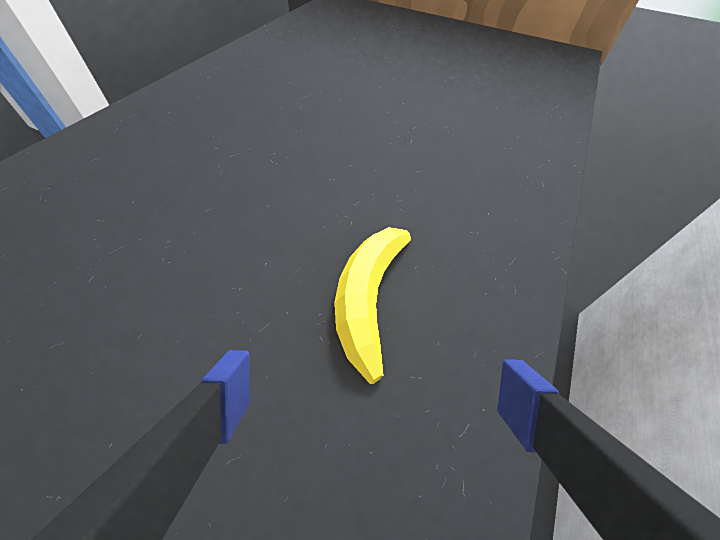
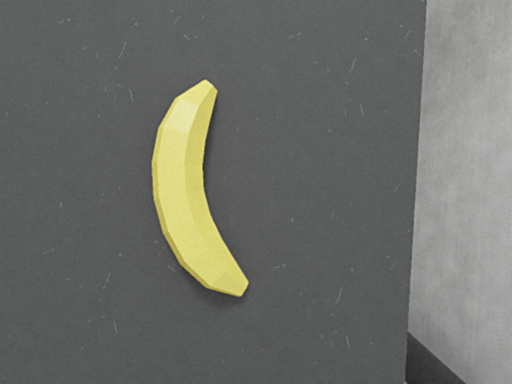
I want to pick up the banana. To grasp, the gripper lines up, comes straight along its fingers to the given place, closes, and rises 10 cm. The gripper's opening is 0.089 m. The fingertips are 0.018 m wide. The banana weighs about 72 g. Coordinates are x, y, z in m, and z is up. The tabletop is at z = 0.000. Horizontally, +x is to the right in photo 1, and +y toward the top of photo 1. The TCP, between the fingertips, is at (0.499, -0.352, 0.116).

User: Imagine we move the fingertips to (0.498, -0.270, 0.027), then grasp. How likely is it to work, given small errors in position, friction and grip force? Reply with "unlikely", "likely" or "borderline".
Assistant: borderline

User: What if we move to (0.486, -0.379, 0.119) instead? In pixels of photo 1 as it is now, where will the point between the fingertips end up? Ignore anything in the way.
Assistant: (335, 468)

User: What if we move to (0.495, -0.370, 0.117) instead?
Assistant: (367, 437)
